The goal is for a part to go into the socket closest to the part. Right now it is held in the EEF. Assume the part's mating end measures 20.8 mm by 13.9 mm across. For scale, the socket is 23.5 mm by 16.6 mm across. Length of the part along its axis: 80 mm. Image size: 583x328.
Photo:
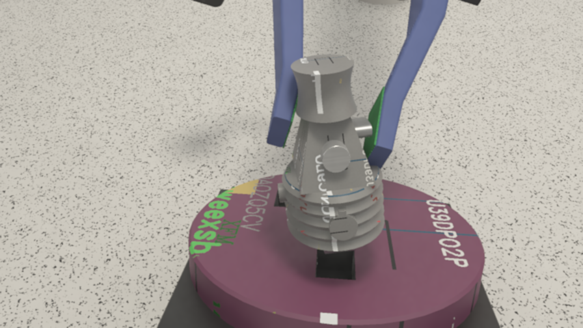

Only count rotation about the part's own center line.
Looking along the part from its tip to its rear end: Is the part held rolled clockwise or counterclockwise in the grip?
clockwise
